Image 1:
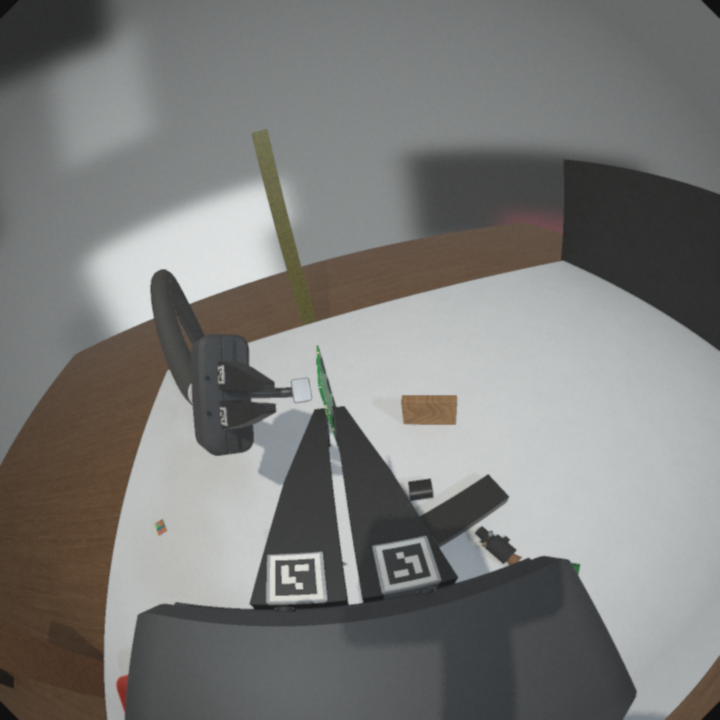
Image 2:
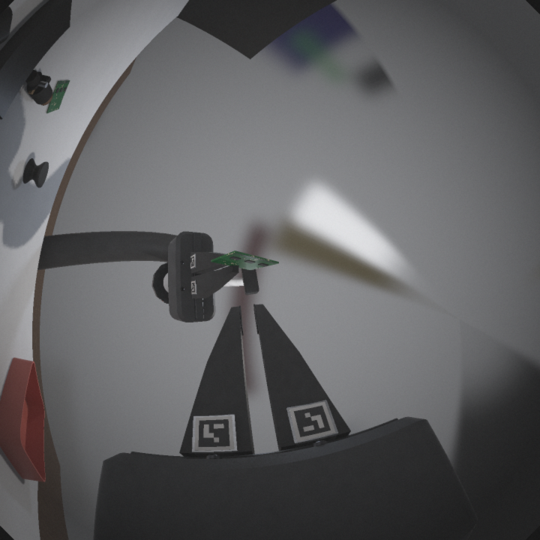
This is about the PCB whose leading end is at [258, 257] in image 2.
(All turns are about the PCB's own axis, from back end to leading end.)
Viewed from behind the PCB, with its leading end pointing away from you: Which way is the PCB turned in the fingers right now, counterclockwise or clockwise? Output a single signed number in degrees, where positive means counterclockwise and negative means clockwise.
9.0

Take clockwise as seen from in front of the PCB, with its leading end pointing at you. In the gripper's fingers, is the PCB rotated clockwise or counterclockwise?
Clockwise

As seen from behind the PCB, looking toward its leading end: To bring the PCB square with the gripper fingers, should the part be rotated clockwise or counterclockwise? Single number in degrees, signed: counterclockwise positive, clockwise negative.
-9.0
